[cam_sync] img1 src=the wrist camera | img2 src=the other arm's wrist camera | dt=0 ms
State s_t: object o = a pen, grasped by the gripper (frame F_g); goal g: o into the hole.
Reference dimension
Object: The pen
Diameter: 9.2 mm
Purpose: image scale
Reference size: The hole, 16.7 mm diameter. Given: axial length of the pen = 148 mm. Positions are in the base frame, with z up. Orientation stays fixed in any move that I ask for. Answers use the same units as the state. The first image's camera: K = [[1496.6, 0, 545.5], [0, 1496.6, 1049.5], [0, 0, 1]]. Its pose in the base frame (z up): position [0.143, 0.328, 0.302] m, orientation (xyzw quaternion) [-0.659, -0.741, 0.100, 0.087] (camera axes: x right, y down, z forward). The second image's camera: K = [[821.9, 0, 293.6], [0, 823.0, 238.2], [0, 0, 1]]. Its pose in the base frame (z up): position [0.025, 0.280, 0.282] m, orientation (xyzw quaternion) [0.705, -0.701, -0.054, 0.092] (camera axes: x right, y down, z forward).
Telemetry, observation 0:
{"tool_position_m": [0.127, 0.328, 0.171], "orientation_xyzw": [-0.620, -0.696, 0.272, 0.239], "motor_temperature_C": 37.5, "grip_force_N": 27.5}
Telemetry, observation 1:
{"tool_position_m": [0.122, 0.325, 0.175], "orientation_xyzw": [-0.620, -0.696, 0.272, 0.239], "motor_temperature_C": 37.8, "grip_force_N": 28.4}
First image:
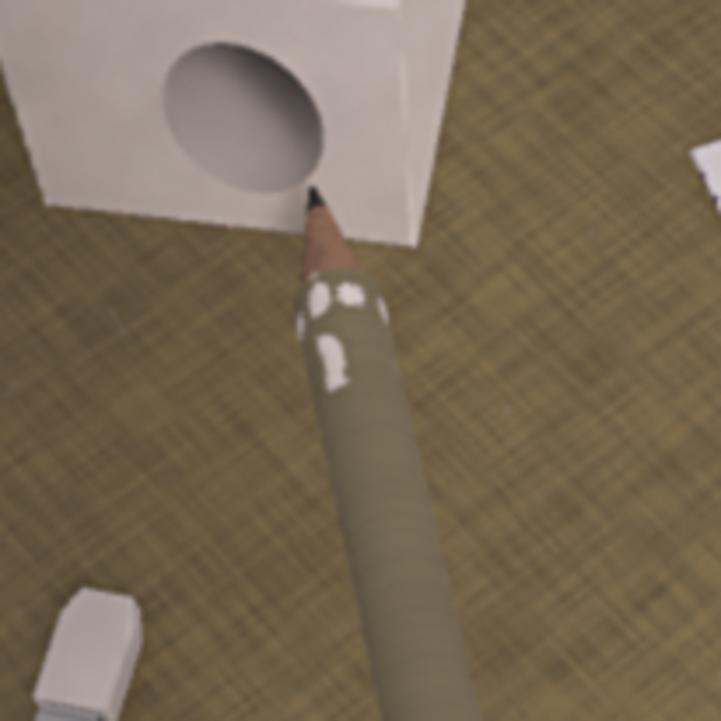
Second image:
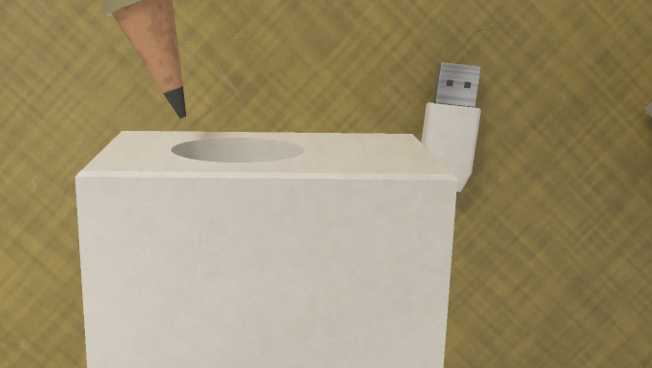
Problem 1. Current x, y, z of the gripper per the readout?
[0.122, 0.325, 0.175]
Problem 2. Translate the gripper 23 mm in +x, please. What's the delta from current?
[0.023, 0.000, 0.000]
